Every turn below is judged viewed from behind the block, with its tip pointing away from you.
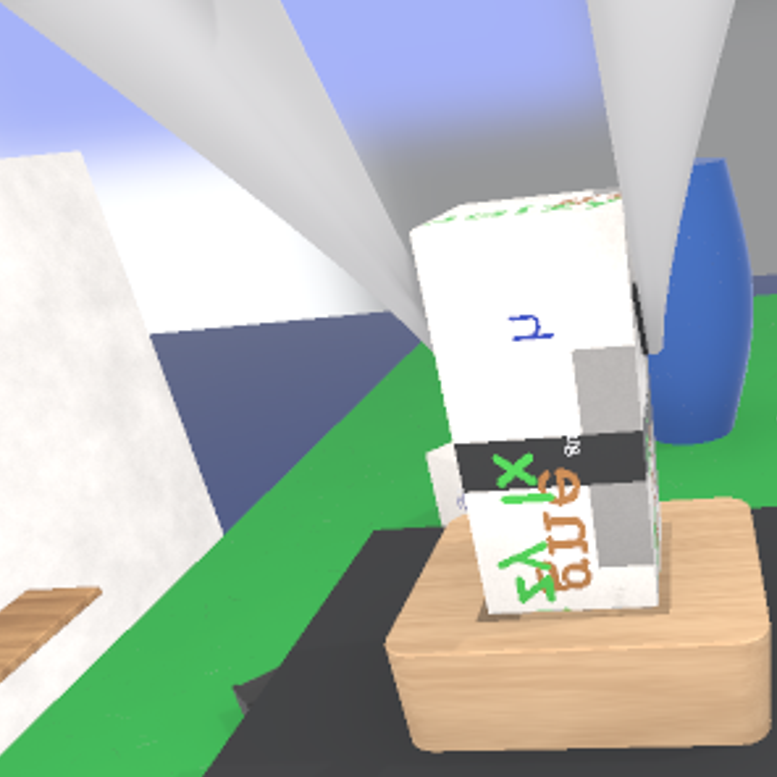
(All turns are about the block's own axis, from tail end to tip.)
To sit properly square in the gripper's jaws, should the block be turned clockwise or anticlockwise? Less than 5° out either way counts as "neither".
neither
